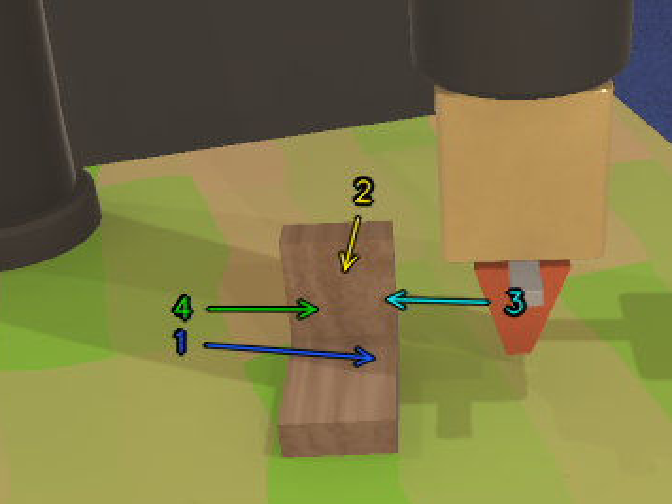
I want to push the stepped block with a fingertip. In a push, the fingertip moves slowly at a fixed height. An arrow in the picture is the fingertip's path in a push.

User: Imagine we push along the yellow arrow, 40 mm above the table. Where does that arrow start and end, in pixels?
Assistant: From [357, 217] to [345, 269]

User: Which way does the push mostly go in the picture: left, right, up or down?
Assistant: down

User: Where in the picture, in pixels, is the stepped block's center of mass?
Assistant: [342, 343]

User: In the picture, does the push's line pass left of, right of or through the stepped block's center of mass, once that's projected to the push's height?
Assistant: Through it

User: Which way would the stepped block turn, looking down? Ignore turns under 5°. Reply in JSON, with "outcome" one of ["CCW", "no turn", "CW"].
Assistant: {"outcome": "no turn"}
